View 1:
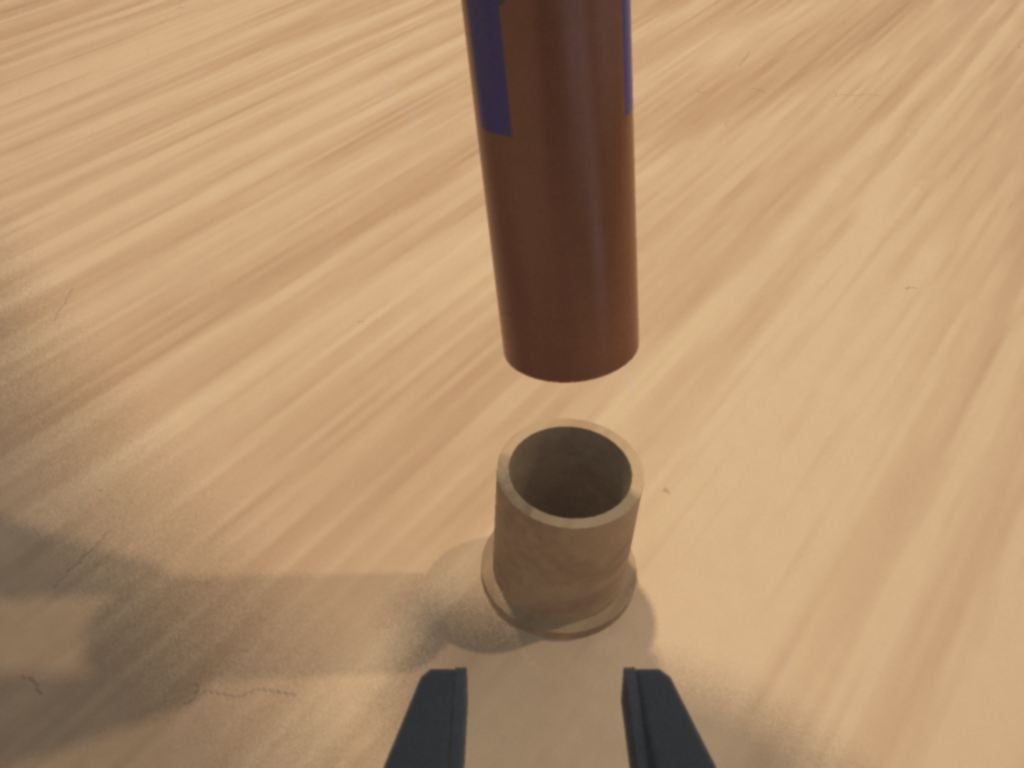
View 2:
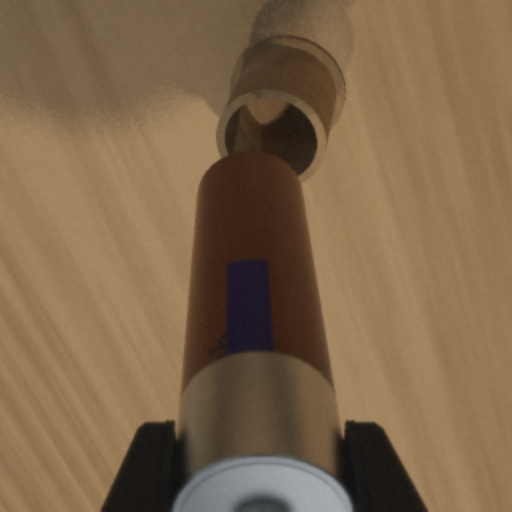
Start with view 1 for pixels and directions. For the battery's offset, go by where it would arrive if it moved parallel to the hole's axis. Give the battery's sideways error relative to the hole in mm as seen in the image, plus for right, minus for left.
-2 mm

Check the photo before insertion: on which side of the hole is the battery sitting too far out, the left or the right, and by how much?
The left, 2 mm

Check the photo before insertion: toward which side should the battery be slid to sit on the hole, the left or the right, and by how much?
The right, 2 mm

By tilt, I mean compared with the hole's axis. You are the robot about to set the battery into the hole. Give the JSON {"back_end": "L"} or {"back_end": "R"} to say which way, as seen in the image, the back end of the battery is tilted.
{"back_end": "L"}

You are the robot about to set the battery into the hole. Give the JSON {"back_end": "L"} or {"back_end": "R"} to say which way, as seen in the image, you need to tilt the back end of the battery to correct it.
{"back_end": "R"}

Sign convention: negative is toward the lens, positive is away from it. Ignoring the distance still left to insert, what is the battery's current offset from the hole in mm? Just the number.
-1

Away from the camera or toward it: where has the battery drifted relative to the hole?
Toward it

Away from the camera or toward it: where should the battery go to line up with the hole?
Away from it

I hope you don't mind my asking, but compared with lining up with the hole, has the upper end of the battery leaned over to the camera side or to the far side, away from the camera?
Far side

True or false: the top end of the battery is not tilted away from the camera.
False

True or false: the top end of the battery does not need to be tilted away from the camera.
True
